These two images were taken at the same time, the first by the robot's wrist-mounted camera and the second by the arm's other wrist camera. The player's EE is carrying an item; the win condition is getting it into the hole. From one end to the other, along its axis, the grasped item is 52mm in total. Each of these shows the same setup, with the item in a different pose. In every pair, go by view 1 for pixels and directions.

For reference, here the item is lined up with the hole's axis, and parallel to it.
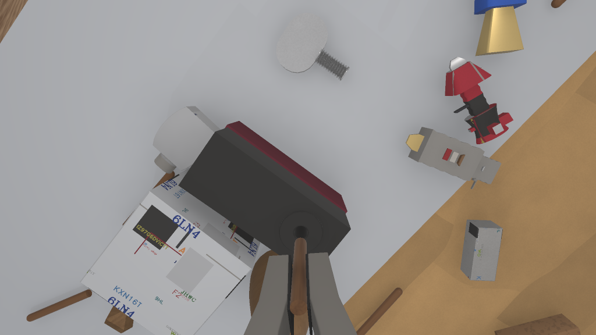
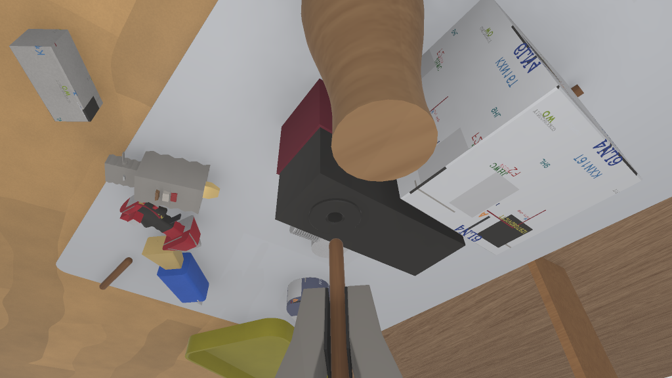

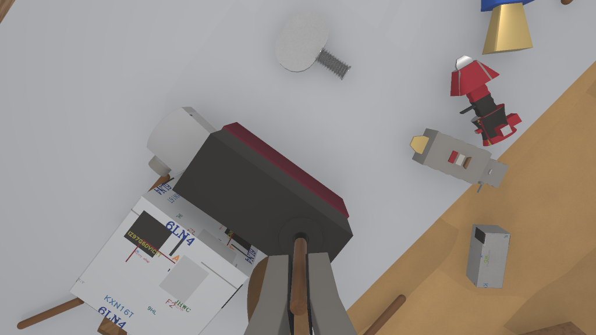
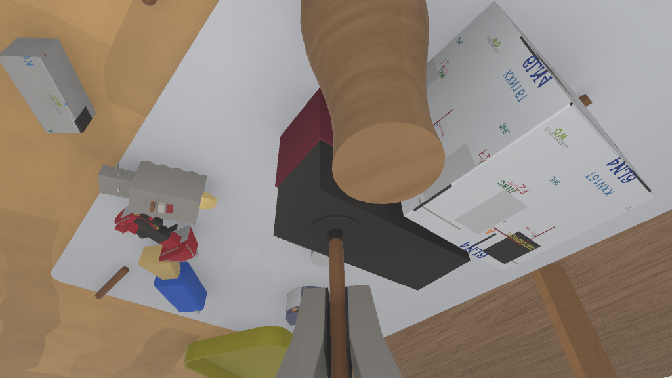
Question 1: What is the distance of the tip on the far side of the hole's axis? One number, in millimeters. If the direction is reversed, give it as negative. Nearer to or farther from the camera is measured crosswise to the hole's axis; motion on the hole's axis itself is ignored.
0
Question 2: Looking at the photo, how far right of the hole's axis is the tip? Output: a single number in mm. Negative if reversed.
0
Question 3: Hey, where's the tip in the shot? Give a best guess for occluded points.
[300, 241]

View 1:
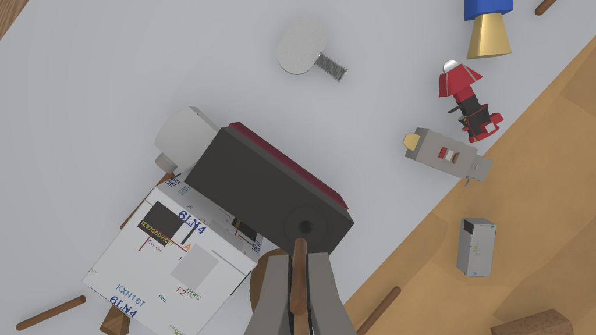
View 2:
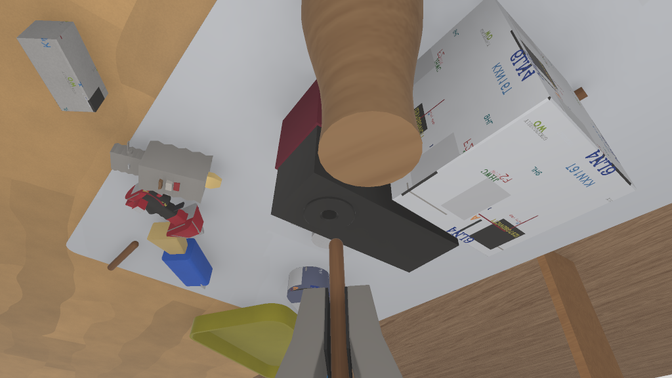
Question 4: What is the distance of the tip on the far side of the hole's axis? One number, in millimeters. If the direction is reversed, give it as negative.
2
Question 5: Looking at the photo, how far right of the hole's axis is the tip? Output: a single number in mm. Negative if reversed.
-3
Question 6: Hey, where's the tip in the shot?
[300, 241]
